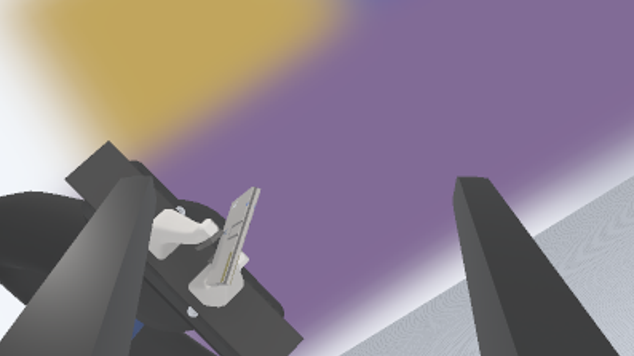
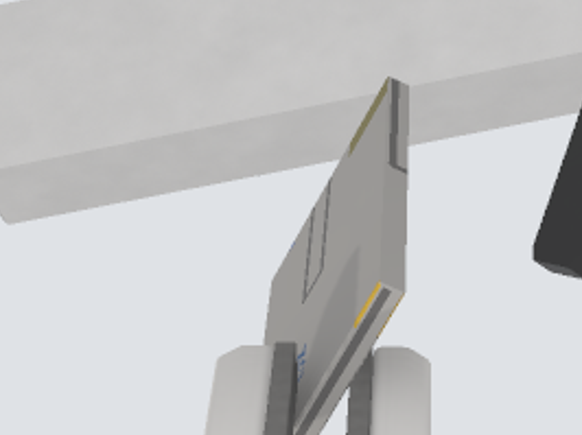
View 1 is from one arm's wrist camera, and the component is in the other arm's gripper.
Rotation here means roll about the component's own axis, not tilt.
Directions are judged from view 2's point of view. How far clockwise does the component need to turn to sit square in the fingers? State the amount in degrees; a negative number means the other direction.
-27
